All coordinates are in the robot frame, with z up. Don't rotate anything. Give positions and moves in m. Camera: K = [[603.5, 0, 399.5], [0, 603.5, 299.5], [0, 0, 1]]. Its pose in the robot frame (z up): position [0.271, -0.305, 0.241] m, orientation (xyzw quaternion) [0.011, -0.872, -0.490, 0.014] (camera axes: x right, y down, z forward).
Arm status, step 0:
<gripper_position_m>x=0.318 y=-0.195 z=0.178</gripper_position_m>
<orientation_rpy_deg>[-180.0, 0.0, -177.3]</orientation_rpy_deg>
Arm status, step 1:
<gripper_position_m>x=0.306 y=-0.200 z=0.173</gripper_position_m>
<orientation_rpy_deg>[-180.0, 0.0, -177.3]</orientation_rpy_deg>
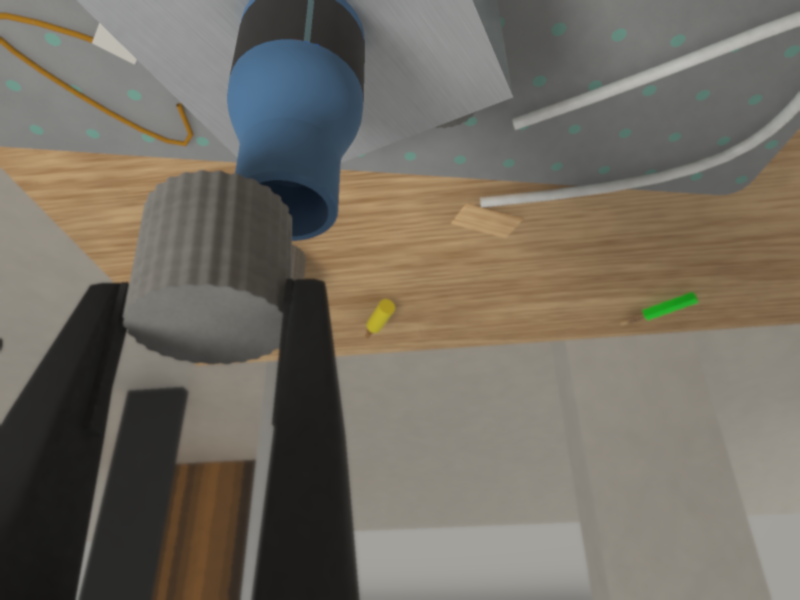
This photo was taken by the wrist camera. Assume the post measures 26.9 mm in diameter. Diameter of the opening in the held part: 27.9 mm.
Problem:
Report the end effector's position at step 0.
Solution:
x=0.318 y=-0.195 z=0.178
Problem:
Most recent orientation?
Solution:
[-180.0, 0.0, -177.3]
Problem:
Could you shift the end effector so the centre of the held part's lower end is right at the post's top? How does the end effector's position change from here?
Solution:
x=-0.012 y=0.011 z=-0.012
